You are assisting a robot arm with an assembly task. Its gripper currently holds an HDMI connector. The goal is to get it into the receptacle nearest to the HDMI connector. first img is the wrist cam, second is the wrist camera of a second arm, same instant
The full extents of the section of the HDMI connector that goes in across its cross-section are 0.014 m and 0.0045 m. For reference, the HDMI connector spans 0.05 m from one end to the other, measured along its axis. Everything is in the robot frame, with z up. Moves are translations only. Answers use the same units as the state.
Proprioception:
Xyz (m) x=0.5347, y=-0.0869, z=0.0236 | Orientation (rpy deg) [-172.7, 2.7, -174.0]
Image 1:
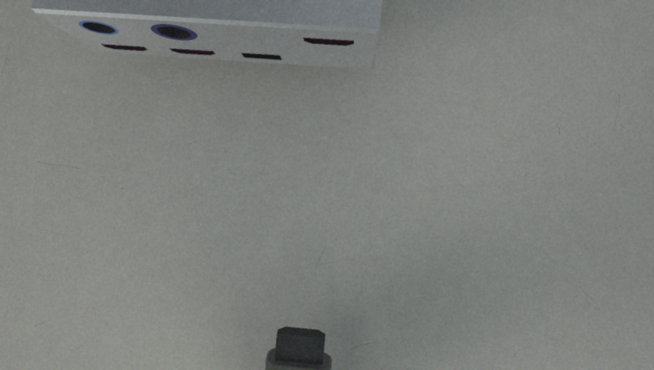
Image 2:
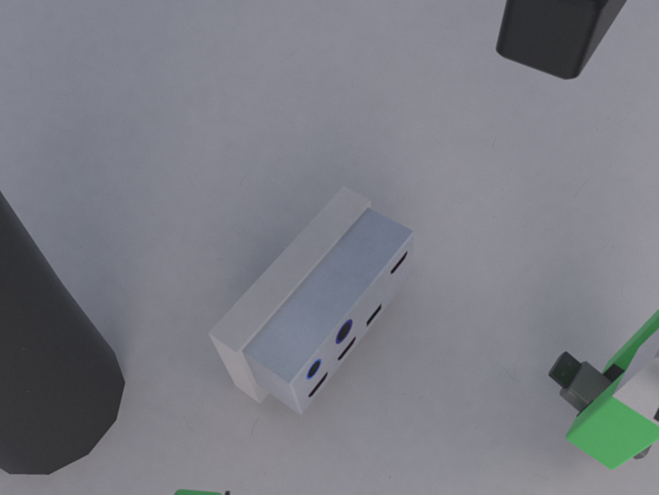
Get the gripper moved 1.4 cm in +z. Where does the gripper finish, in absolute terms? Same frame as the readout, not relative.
x=0.5347, y=-0.0869, z=0.0376
